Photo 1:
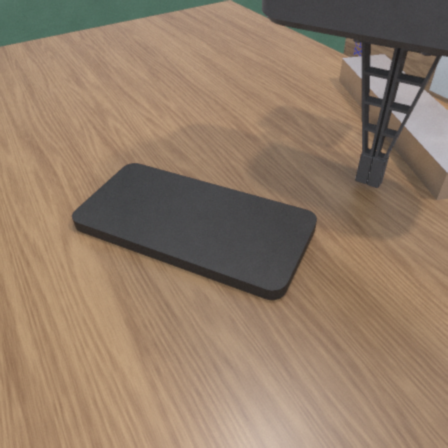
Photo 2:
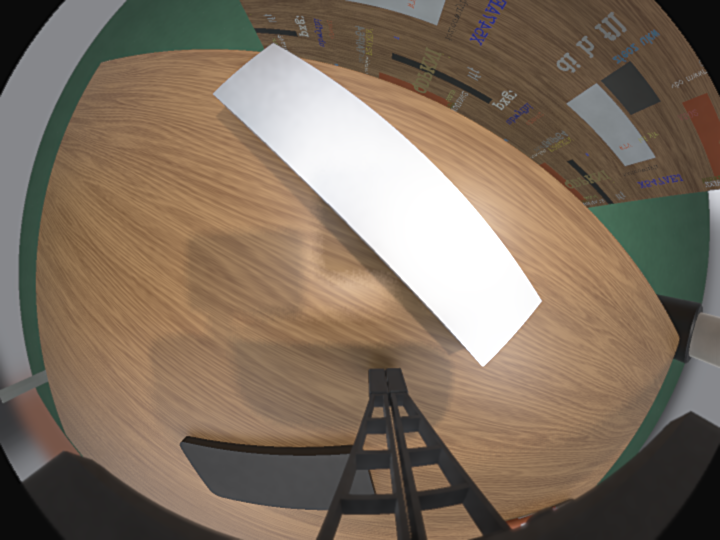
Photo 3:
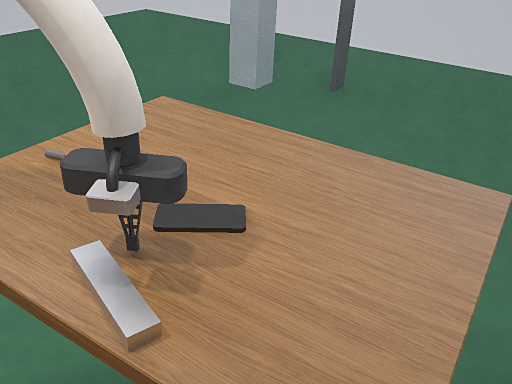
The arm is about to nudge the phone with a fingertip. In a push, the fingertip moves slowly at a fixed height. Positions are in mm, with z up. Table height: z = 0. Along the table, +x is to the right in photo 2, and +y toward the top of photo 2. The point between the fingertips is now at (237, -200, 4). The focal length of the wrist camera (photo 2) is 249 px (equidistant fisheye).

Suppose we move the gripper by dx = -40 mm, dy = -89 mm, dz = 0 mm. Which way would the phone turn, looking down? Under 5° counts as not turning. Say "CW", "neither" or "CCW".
CW

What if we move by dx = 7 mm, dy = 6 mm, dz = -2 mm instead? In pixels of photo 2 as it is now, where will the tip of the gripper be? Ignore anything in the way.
(398, 362)

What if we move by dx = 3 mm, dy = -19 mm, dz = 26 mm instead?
(394, 438)

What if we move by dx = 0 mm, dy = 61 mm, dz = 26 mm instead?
(394, 251)

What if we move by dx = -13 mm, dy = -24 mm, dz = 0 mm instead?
(358, 413)
